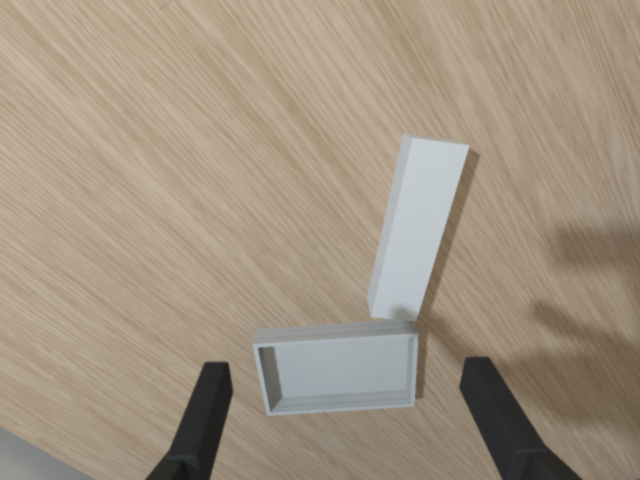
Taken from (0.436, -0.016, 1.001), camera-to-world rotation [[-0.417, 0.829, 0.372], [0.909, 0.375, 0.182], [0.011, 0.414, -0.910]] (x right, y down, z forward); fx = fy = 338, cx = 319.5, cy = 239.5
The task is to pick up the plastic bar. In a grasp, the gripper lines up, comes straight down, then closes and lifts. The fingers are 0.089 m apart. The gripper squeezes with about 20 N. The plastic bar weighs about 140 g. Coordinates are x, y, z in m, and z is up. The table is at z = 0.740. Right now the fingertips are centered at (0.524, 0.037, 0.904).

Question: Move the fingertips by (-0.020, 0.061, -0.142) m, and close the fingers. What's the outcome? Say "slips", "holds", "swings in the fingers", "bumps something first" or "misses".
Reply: holds

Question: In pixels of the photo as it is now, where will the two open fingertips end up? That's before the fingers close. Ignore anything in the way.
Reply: (355, 240) and (469, 238)

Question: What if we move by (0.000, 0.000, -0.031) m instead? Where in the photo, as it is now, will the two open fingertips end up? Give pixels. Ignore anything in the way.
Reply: (246, 325) and (435, 322)

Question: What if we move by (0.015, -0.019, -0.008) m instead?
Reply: (180, 372) and (394, 368)
